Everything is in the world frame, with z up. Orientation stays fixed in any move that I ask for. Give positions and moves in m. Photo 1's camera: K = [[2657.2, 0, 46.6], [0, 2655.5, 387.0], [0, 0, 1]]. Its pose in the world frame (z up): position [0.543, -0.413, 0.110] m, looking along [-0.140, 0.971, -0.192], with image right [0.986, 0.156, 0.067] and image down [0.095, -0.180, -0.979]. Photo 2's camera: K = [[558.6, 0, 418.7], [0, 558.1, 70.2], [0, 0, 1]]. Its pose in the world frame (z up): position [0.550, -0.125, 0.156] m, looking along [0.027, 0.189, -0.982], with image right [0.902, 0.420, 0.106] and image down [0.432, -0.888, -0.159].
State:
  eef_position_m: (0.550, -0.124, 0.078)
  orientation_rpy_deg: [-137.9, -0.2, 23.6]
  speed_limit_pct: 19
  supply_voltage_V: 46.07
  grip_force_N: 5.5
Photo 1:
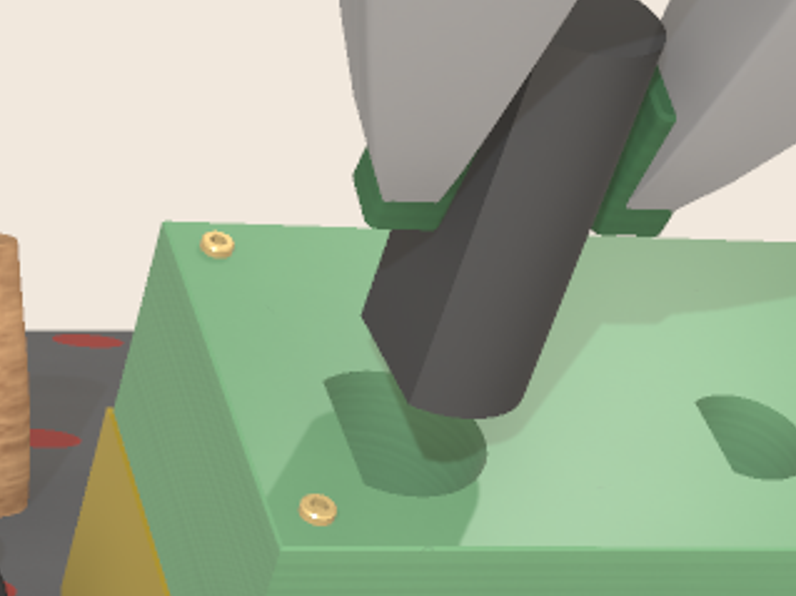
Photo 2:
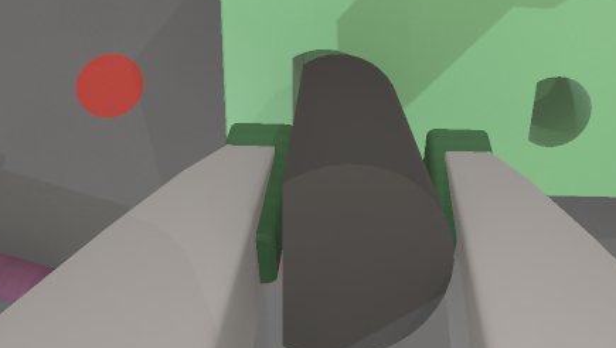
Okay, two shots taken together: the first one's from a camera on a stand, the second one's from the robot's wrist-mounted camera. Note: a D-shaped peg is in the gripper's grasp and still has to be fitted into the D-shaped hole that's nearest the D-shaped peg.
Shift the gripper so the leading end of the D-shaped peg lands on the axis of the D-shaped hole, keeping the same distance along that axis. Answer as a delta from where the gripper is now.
(-0.002, -0.003, -0.001)
